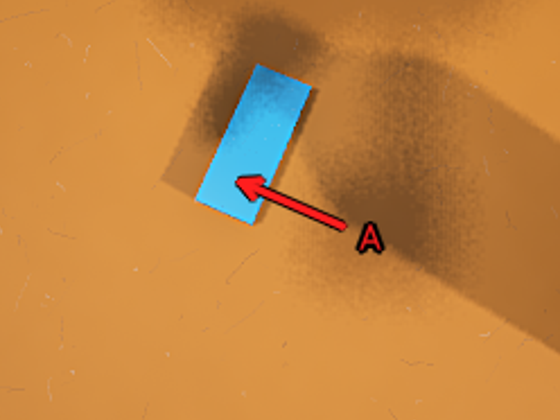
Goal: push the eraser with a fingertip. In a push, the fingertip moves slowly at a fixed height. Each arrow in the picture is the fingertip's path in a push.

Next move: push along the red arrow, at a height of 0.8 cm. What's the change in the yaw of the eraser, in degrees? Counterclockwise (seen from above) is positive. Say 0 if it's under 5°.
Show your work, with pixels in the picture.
The push goes from [342, 226] to [240, 181].
In the picture, it goes mostly left.
The center of mass is at [254, 145].
The push's line passes below the center of mass.
Pushing left, below the center of mass, turns it clockwise.
Answer: -32
